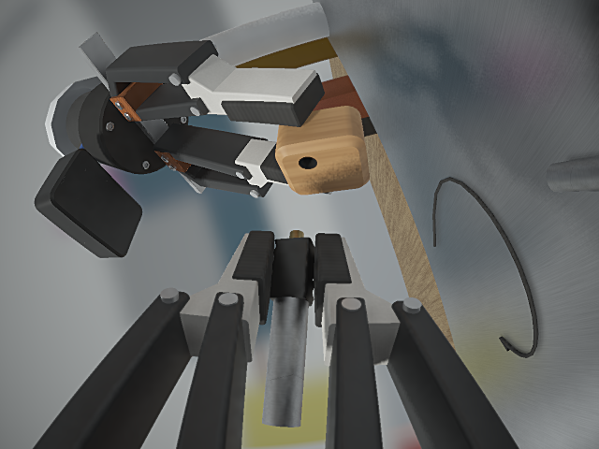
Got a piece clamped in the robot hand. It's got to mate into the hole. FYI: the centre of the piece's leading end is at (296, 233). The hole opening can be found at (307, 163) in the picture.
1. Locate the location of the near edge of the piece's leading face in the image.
(297, 229)
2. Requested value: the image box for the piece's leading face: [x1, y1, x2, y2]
[289, 229, 304, 236]
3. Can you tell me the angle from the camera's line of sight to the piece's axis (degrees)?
61°
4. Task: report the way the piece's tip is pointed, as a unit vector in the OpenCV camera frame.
[0.07, -0.86, 0.51]
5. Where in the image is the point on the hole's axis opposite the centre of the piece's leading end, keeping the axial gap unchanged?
(307, 179)
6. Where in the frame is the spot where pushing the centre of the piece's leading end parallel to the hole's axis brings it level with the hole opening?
(297, 219)
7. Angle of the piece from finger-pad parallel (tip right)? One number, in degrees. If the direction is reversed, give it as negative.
2
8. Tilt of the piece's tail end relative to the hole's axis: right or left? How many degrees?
Left, 2°
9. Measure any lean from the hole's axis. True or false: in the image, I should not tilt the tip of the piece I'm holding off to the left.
False
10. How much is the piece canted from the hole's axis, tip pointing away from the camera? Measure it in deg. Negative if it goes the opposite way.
0
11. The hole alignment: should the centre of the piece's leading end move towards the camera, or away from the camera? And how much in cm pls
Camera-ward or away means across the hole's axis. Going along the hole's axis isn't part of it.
Towards, 3.20 cm
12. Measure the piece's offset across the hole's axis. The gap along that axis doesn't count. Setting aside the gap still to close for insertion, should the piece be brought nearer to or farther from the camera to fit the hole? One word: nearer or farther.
nearer
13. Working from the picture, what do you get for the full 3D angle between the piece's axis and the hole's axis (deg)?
2°
